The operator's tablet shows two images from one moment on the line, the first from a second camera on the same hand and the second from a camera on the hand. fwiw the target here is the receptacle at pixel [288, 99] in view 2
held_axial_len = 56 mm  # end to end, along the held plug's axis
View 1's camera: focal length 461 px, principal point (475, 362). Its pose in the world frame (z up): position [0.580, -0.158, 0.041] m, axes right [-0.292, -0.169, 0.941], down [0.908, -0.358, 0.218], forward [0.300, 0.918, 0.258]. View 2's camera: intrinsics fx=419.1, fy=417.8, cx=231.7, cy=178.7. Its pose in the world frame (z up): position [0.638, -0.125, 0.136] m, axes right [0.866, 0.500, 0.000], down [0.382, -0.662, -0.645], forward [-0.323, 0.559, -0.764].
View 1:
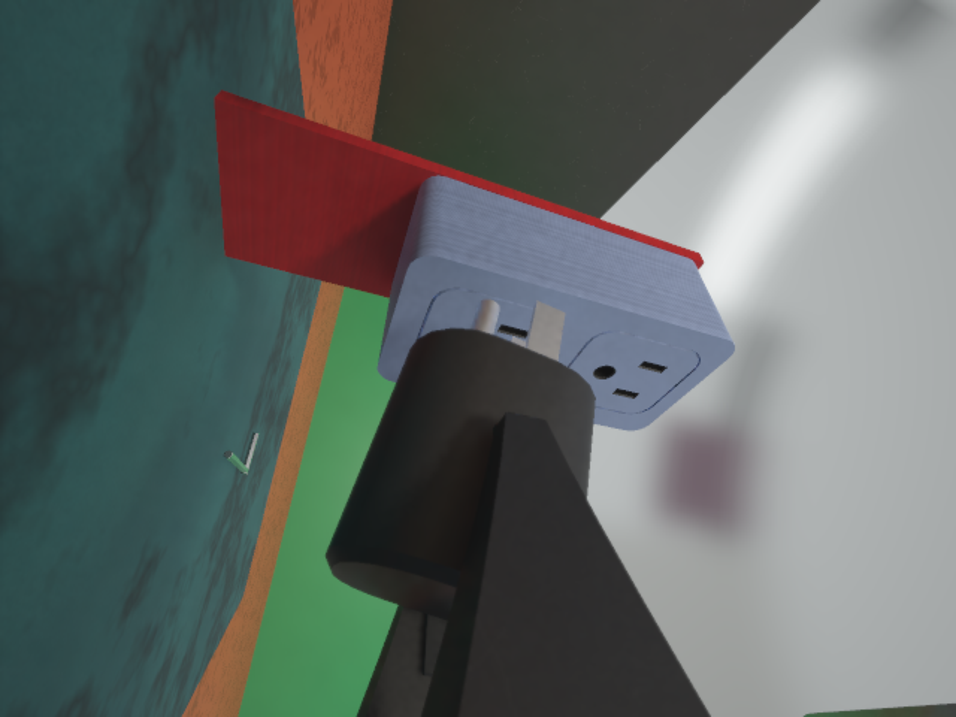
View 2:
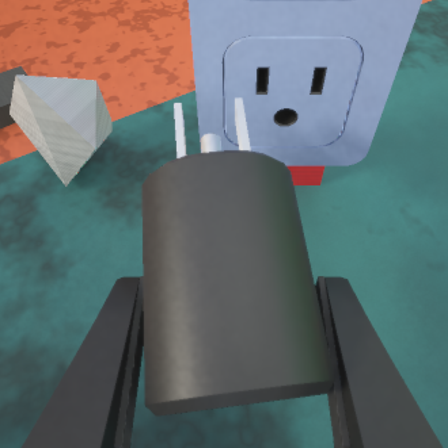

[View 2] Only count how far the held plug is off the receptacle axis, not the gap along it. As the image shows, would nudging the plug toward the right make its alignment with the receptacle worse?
No

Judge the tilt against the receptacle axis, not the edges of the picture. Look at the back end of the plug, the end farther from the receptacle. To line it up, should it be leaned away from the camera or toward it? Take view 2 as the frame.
Toward it

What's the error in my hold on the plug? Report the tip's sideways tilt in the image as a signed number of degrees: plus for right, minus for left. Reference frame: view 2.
-6°

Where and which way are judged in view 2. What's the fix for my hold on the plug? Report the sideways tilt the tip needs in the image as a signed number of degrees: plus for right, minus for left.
6°
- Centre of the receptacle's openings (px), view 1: (484, 343)
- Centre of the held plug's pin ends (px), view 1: (514, 316)
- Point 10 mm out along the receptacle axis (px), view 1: (485, 374)
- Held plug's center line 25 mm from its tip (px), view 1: (490, 415)
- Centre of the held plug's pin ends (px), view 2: (209, 123)
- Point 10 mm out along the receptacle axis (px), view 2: (291, 127)
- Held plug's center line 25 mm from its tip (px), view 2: (220, 225)
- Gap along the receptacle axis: 8.2 mm
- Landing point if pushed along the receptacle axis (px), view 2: (210, 99)
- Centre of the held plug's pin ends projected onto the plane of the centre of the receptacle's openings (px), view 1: (512, 290)
